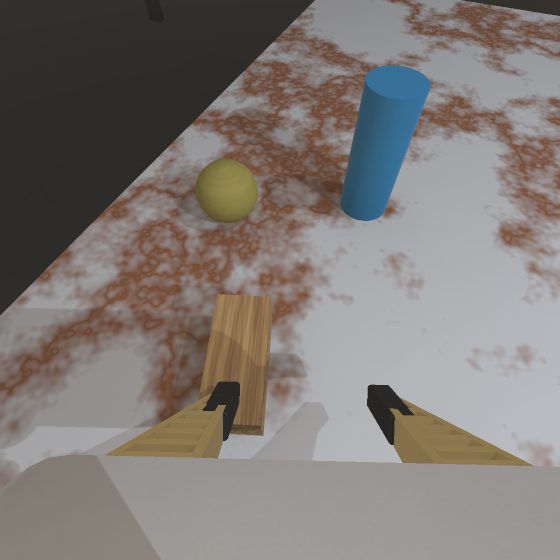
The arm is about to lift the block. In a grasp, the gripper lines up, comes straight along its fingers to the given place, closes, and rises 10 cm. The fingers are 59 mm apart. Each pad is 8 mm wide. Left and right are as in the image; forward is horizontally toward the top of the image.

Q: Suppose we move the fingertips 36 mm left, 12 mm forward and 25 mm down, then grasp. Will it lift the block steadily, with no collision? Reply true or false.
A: true

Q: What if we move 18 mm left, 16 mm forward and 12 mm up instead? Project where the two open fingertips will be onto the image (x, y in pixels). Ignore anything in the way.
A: [199, 350] and [327, 352]

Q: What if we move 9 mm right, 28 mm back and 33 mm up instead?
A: [250, 454] and [426, 458]

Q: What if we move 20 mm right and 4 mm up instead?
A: [283, 390] and [414, 393]

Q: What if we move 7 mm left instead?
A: [224, 393] and [351, 395]

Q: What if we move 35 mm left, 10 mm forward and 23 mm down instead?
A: [180, 384] and [290, 387]

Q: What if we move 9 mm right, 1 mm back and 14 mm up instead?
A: [256, 386] and [394, 389]

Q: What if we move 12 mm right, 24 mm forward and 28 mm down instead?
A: [267, 361] and [370, 364]
